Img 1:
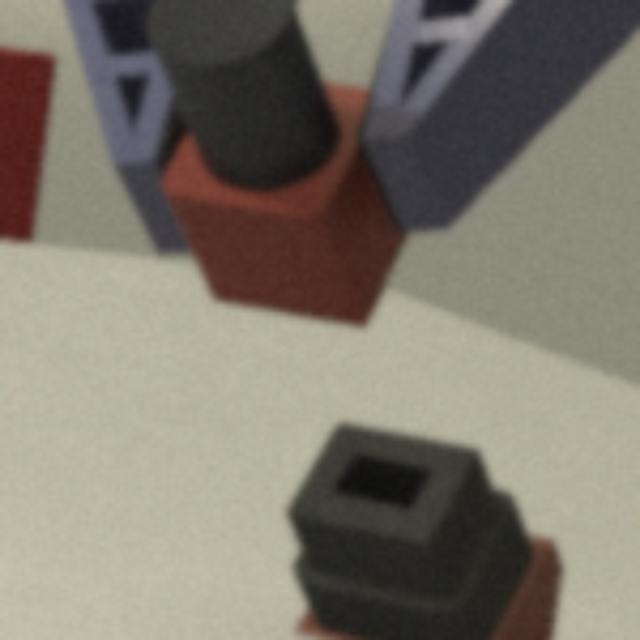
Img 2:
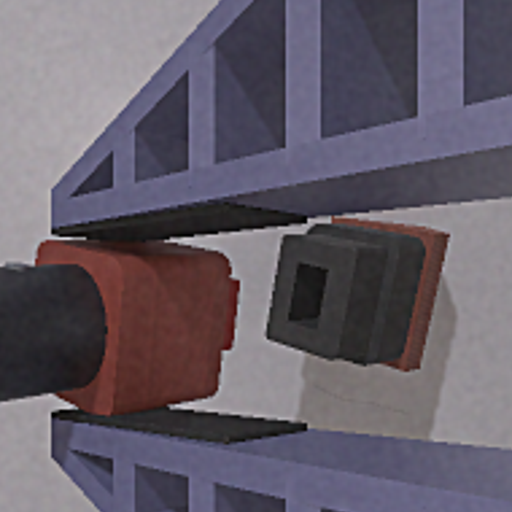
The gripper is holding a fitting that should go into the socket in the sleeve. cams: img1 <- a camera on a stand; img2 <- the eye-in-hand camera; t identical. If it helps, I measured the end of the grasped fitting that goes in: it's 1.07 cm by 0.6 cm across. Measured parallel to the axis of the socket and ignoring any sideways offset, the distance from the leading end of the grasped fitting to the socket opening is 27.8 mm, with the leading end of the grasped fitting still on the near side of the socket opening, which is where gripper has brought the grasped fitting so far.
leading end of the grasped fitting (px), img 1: (336,302)
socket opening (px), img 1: (382,481)
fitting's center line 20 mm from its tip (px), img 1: (290,190)
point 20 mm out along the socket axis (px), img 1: (338,371)
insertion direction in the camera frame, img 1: [0.28, 0.66, 0.70]
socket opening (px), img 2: (307,296)
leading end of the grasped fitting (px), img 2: (222,310)
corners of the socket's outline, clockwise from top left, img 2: (298,262), (328,269), (317,330), (287,321)
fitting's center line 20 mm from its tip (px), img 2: (121,321)
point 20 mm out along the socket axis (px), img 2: (235,301)
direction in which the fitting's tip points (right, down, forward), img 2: [0.80, -0.08, 0.59]
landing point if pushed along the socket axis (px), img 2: (325,301)
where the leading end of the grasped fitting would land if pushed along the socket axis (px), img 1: (396,457)
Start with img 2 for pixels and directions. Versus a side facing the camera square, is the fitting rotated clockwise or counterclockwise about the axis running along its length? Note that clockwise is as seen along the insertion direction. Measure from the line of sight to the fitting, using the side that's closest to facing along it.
clockwise
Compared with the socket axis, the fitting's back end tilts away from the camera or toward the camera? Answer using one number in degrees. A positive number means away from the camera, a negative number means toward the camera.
3
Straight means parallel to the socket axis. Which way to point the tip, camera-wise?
Away from the camera.
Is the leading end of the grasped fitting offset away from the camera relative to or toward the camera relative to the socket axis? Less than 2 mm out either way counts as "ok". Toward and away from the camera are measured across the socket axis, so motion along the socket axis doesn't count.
toward
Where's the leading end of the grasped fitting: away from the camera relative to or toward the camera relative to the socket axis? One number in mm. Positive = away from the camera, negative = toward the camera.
-4
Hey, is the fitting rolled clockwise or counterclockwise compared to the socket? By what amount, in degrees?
2° counterclockwise
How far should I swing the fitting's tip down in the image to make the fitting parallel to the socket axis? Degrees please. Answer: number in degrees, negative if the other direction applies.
1
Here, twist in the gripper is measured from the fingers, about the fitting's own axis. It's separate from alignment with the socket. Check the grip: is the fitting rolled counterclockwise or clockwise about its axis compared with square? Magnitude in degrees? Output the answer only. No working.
13° clockwise
